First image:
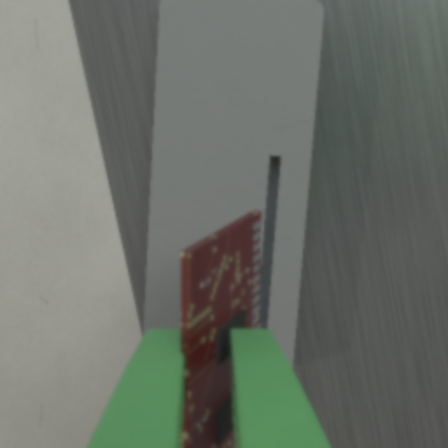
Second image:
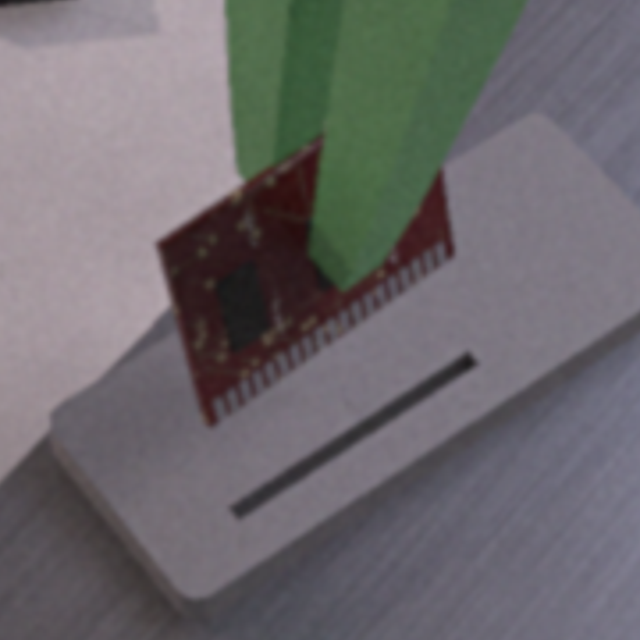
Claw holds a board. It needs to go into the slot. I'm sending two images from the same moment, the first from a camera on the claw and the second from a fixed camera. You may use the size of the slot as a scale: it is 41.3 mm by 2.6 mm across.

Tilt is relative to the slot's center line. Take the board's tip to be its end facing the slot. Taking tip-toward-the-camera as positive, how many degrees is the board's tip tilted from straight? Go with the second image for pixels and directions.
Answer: 12 degrees
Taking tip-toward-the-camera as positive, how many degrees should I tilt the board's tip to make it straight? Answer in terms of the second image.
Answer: -12 degrees
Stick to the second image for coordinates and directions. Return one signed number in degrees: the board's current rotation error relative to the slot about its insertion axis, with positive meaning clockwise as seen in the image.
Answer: -4
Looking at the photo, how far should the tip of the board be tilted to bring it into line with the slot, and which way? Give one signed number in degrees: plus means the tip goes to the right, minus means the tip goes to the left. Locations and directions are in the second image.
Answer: -10°
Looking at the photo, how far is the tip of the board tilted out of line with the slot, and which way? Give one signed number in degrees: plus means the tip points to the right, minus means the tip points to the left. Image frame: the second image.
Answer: 10°
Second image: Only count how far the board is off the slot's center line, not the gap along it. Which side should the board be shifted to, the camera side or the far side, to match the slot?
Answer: The far side, 3 mm.
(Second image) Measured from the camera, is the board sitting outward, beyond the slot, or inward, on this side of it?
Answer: Inward
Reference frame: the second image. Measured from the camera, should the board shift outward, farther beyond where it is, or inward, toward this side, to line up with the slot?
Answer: Outward
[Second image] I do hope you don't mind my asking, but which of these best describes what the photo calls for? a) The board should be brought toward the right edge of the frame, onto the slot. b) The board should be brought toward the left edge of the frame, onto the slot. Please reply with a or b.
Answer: a
